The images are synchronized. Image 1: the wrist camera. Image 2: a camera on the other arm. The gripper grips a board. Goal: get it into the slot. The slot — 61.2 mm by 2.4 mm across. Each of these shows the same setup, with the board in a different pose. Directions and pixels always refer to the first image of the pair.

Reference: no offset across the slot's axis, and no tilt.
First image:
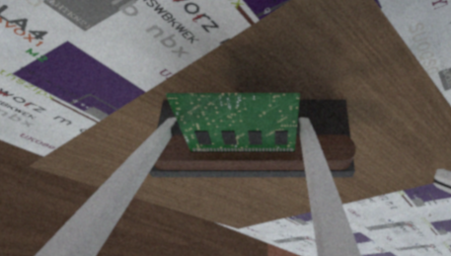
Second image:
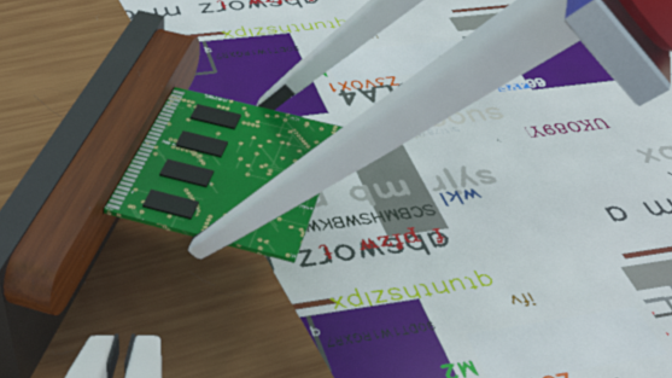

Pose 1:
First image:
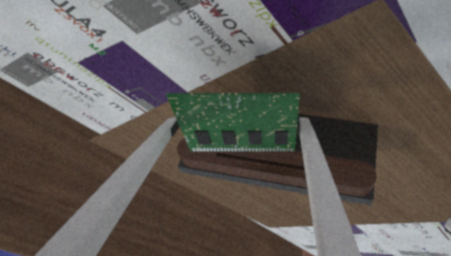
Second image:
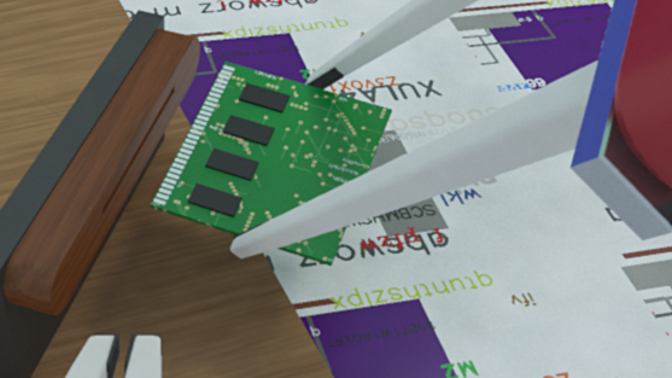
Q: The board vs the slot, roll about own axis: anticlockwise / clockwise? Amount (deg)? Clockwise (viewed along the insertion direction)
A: anticlockwise, 12°

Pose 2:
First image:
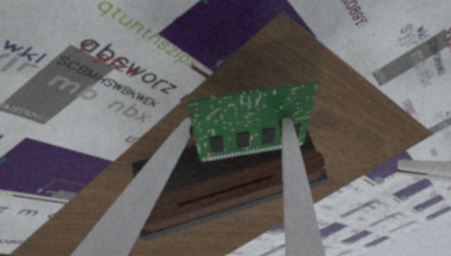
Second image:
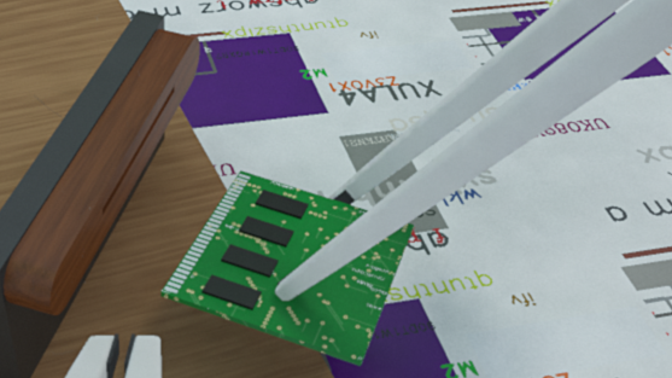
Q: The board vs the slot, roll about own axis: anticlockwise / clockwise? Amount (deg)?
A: clockwise, 5°
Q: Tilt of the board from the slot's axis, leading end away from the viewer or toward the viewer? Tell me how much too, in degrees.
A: toward, 1°
